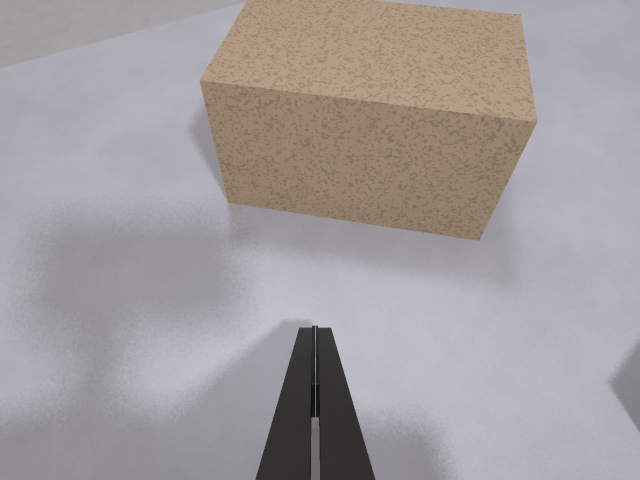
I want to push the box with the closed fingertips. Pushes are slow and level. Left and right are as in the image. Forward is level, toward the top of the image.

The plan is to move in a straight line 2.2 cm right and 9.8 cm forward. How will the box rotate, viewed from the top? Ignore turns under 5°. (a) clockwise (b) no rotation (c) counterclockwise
b

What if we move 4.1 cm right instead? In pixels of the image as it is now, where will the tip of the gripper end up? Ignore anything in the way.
(442, 339)

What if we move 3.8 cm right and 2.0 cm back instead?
(442, 403)

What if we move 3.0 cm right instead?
(408, 338)
